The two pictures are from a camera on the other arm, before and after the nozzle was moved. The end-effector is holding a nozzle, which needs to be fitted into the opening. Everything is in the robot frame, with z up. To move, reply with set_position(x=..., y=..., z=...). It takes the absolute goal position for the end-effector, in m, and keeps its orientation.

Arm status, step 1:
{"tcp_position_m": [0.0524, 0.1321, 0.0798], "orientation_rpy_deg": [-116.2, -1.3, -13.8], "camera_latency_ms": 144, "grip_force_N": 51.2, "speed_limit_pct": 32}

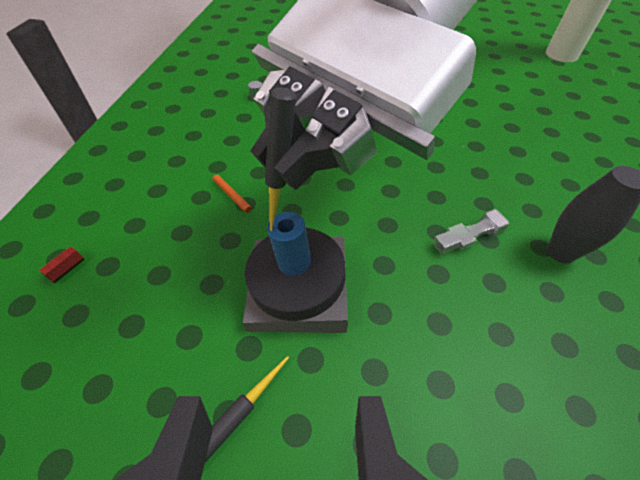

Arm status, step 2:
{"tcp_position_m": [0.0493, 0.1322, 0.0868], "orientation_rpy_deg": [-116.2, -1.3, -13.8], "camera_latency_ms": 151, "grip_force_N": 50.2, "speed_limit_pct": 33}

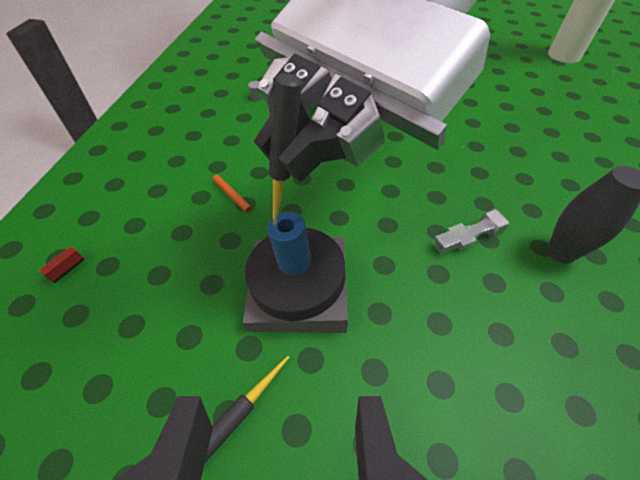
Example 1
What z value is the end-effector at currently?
0.0868 m
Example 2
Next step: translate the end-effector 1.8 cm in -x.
set_position(x=0.0313, y=0.1322, z=0.0868)
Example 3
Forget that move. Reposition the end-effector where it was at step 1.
set_position(x=0.0524, y=0.1321, z=0.0798)
